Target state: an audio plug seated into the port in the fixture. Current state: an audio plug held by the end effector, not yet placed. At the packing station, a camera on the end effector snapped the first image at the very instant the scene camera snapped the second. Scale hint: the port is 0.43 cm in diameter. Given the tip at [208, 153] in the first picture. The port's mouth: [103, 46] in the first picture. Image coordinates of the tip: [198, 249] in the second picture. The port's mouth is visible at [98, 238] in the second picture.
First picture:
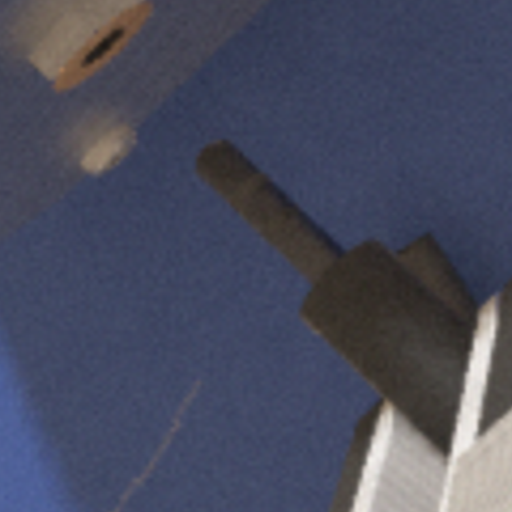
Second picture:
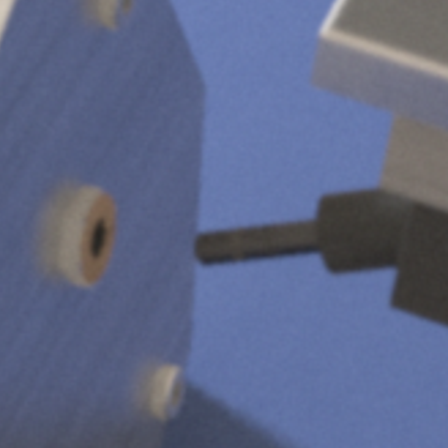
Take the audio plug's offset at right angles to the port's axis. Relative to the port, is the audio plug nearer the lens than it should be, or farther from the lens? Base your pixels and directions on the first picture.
Nearer
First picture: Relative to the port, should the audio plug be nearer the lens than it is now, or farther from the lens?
Farther
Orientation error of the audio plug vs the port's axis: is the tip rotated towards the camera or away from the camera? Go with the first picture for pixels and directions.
Away
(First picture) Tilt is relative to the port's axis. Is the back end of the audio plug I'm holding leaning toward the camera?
Yes.
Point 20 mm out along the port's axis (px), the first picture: [299, 239]
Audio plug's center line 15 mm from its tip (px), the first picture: [350, 288]
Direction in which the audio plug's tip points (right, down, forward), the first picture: [-0.73, -0.68, 0.12]
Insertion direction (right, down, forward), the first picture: [-0.69, -0.71, -0.16]
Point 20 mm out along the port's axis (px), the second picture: [284, 271]
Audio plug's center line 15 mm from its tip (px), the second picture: [339, 233]
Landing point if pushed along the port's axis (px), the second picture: [97, 232]
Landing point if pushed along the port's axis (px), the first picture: [100, 46]
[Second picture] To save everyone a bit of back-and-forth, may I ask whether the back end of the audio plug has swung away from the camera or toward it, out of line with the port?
Toward
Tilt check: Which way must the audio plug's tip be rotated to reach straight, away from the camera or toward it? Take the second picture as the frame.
The tip must be rotated 3.6° toward the camera.
